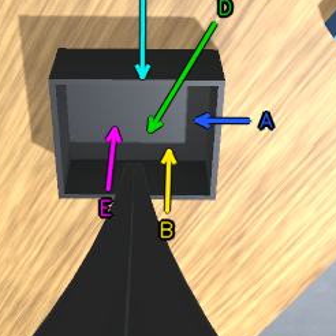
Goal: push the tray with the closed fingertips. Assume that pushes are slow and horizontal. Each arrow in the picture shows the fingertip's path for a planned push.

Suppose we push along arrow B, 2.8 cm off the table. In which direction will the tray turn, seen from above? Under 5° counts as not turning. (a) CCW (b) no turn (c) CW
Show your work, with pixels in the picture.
The push goes from (167, 210) to (169, 151).
In the picture, it goes mostly up.
The center of mass is at (137, 120). Projected to the push's height, it's at (137, 132).
The push's line passes right of the center of mass.
Pushing up, right of the center of mass, turns it counterclockwise.
Answer: a
